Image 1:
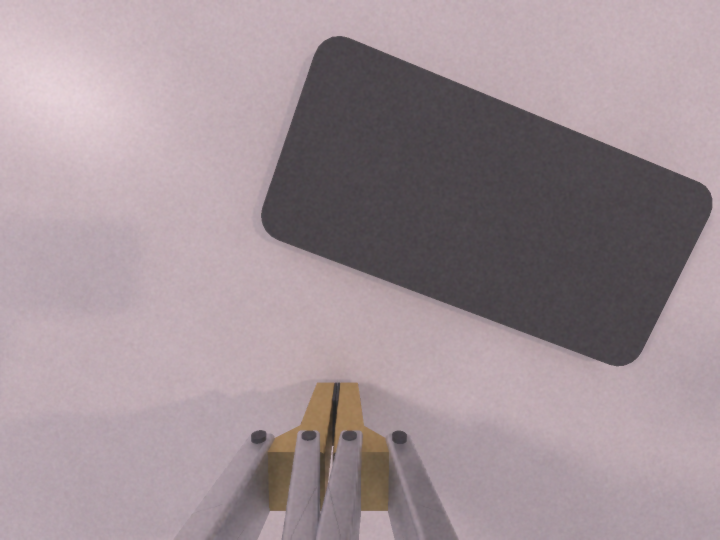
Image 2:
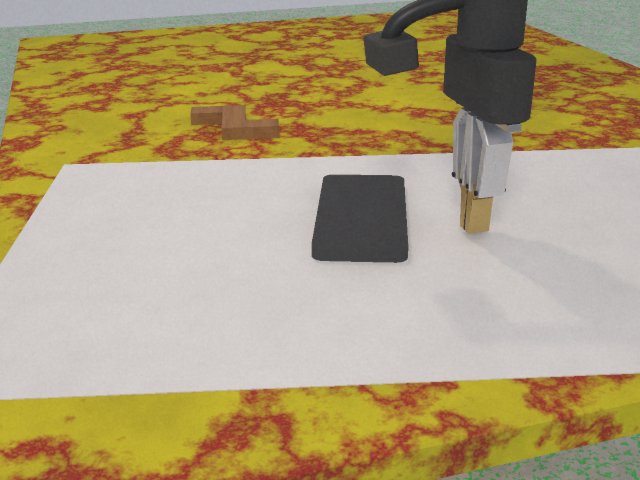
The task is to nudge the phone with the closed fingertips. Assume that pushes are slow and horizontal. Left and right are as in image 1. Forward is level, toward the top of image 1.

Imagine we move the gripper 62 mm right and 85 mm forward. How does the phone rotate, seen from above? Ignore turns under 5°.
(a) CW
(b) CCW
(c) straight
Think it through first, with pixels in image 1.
The push goes from [337, 403] to [493, 199].
In image 1, it goes mostly up.
The center of mass is at [482, 211].
The push's line passes through the center of mass.
Pushing up, through the center of mass, slides it with almost no turn.
Answer: c
